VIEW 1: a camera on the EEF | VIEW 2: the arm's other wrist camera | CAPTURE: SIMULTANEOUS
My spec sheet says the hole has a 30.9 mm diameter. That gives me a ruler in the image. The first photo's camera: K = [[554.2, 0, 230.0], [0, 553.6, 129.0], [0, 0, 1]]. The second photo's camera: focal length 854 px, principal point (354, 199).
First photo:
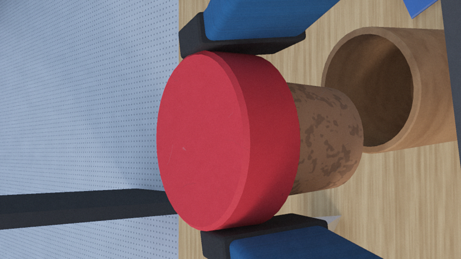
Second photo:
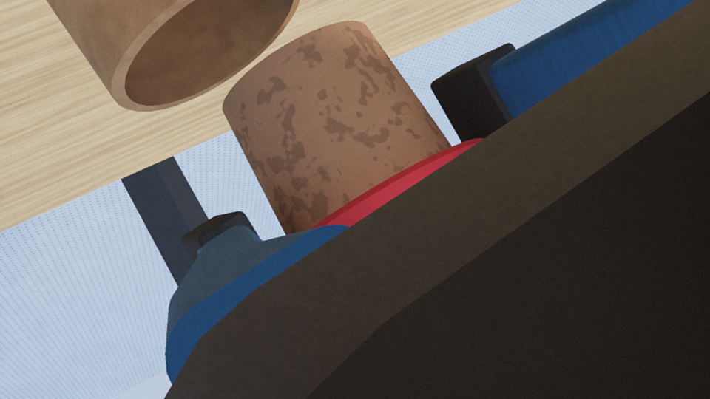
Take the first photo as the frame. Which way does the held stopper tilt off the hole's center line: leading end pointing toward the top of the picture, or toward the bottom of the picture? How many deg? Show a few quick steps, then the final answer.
Leading end at (325, 138)
30 mm back along its center line: (237, 139)
If it were straight, that would be at (240, 148)
The difference has a component of 9.2 px toward the top of the picture
At about 4.01 px/mm, that's 9.2 / 4.01 = 2.3 mm
Its back end leans asin(2.3 / 30) = 4° that way, so its leading end points toward the bottom of the picture
=> down, 4°

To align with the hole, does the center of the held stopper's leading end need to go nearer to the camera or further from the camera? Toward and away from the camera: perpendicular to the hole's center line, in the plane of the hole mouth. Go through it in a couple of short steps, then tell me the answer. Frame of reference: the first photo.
The first photo: leading end at (325, 138), hole at (365, 90)
The second photo: leading end at (296, 71), hole at (212, 42)
Let g be the gap along the axis, d the offset away from the first photo's camera, and s the offset downward in the first photo
s ≈ 12.0 mm
In the first photo it looks 11.4 mm out along the axis: 0.65 g + 0.76 d - 0.05 s = 11.4
In the second photo it looks 11.8 mm out along the axis: 0.92 g + 0.38 d + 0.12 s = 11.8
Solving: g = 7.3 mm, d = 9.5 mm
=> nearer

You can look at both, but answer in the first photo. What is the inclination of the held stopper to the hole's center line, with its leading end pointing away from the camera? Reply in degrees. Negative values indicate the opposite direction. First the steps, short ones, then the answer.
Leading end at (325, 138)
30 mm back along its center line: (237, 139)
If it were straight, that would be at (240, 148)
The difference has a component of 2.7 px further from the camera
At about 2.4 px/mm, that's 2.7 / 2.4 = 1.1 mm
Its back end leans asin(1.1 / 30) = 2° that way, so its leading end points nearer to the camera
=> -2

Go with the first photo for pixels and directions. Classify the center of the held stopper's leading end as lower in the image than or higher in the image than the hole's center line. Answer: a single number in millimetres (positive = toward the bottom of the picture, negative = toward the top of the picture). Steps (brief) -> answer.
Leading end at (325, 138), hole at (365, 90)
Gap along the axis ≈ 7.5 mm
Pushed straight in, it lands at (344, 135)
Its miss has a component of 42.6 px toward the bottom of the picture
Scale that way ≈ 3.56 px/mm
Offset = 42.6 / 3.56 = 12.0 mm
=> 12.0

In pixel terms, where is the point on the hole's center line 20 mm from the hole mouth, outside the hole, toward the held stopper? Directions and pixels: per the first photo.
(313, 93)

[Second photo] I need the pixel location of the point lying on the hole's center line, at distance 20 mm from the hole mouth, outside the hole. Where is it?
(285, 144)

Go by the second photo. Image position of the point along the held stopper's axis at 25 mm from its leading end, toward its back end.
(371, 197)

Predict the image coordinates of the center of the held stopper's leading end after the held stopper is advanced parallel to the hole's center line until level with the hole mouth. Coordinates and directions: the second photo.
(271, 37)

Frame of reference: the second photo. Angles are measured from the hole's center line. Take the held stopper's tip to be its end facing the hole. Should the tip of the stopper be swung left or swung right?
It should be swung left.

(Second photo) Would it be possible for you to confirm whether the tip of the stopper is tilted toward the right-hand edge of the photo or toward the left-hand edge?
It is tilted toward the right-hand edge.
